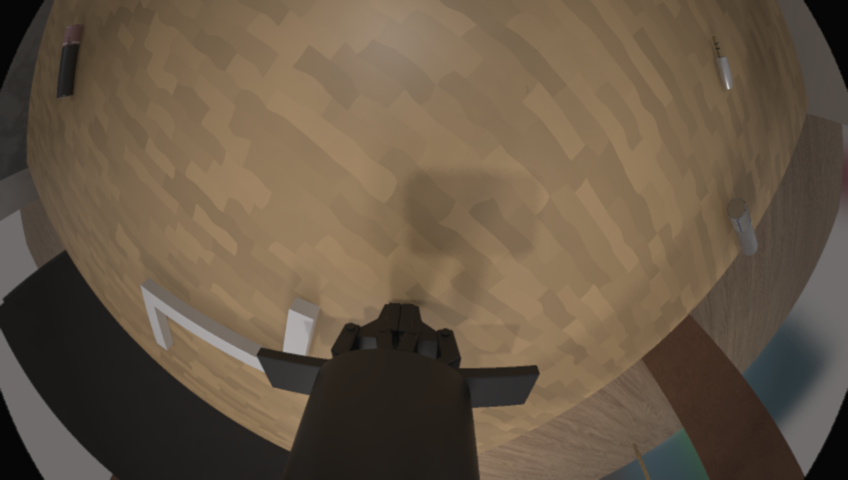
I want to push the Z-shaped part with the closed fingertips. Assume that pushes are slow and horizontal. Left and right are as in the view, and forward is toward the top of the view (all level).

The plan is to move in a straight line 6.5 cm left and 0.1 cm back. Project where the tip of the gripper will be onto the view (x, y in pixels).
(294, 313)

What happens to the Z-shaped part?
It slides along with almost no turn.
